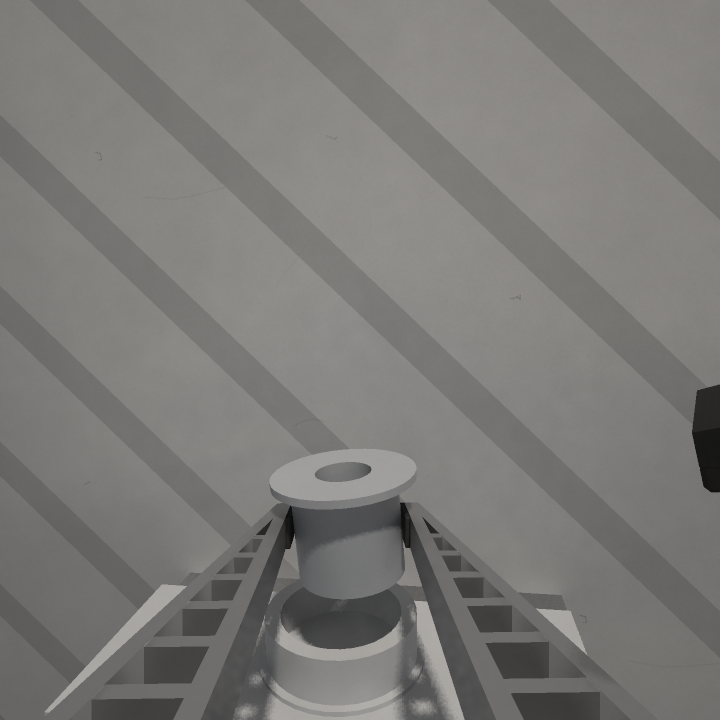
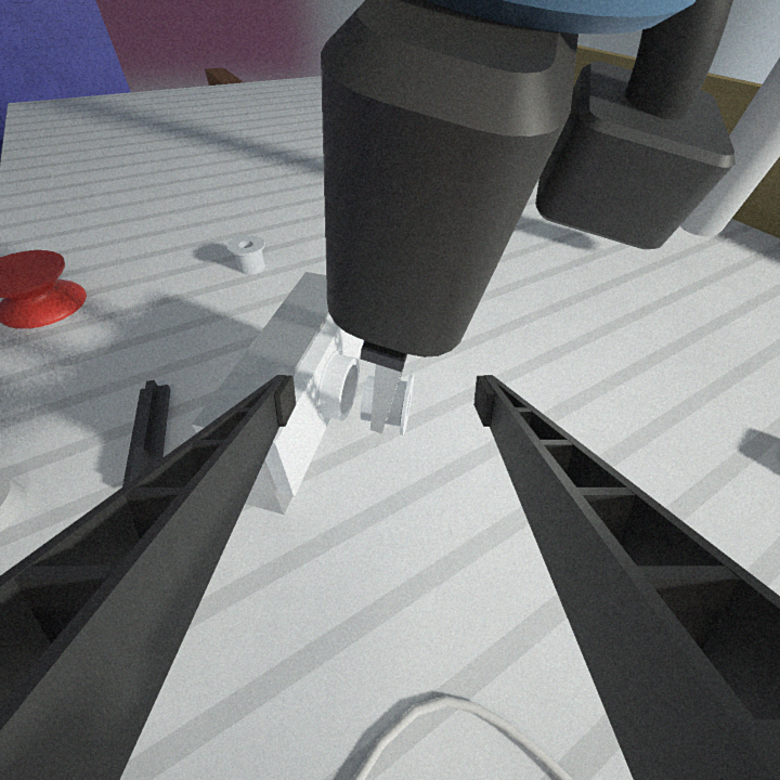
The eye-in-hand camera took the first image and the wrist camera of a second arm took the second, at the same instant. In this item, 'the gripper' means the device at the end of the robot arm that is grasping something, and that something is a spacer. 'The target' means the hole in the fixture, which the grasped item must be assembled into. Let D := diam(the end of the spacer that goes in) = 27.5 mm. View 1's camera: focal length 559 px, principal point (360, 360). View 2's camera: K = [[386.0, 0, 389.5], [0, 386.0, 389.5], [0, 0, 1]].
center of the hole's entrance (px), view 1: (341, 609)
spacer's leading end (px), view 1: (352, 569)
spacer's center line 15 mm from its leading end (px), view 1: (347, 514)
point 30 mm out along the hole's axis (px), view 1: (337, 501)
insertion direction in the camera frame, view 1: [0.02, 0.99, 0.14]
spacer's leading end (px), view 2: (365, 397)
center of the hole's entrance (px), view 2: (349, 389)
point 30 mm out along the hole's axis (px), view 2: (396, 399)
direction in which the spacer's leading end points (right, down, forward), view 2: [-0.98, -0.16, 0.11]
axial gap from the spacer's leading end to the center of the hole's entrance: 11.4 mm
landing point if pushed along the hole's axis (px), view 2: (347, 393)
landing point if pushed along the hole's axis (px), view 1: (353, 609)

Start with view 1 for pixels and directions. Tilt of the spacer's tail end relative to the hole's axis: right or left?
left

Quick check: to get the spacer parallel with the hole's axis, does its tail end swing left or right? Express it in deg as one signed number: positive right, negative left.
4

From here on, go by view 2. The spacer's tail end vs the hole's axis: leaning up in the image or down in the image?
up

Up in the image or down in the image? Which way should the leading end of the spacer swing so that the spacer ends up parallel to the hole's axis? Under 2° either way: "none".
up
